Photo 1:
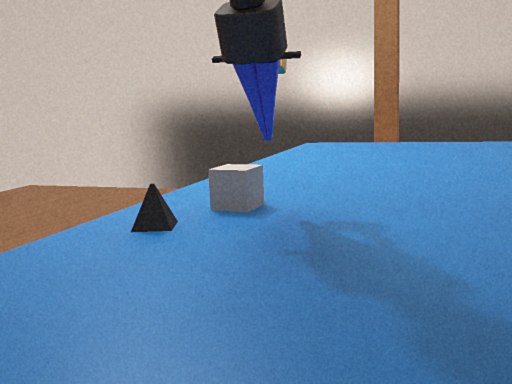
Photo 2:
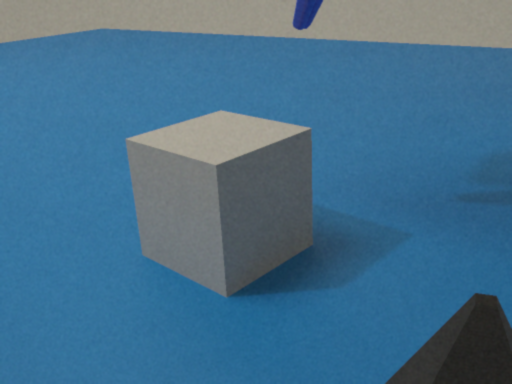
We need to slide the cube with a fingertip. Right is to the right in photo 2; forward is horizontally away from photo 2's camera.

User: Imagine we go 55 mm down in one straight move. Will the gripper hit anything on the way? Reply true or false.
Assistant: false
